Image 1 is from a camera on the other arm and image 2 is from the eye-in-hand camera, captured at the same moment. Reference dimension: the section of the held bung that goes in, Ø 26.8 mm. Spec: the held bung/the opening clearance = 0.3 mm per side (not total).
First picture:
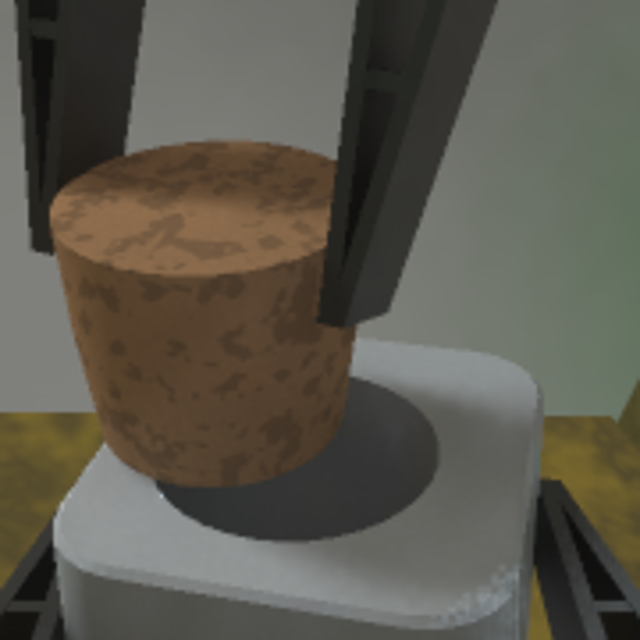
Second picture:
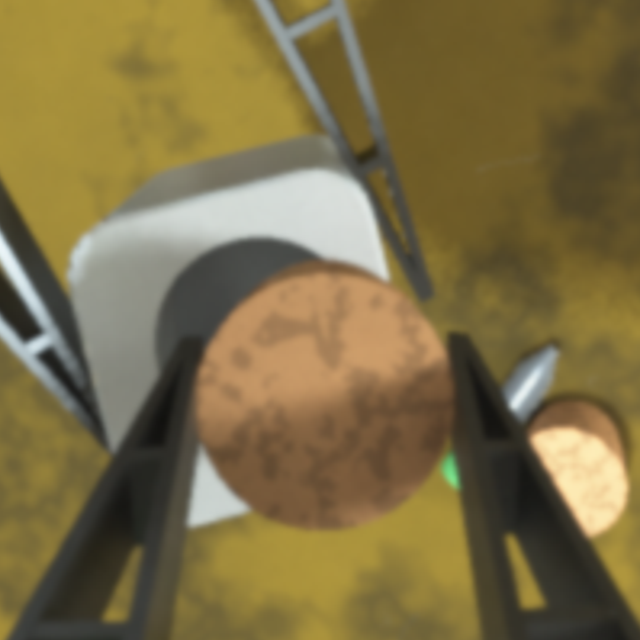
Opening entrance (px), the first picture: (294, 447)
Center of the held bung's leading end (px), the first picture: (223, 410)
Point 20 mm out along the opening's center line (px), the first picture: (289, 256)
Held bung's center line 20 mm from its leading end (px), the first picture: (211, 228)
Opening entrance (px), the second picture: (259, 340)
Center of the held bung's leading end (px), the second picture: (325, 349)
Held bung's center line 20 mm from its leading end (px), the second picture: (325, 394)
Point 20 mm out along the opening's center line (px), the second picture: (250, 389)
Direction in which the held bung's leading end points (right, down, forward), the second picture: [-0.06, -0.01, 1.00]
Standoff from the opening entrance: 0.8 mm
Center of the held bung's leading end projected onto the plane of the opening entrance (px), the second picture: (325, 347)
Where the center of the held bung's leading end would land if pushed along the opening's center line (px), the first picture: (223, 417)

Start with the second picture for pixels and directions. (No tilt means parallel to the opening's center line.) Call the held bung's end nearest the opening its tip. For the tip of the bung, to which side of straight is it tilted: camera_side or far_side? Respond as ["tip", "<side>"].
["tip", "far_side"]

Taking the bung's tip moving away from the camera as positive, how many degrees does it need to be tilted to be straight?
-1.5°

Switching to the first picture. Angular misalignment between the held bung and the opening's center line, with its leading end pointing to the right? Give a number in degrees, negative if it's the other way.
0.5
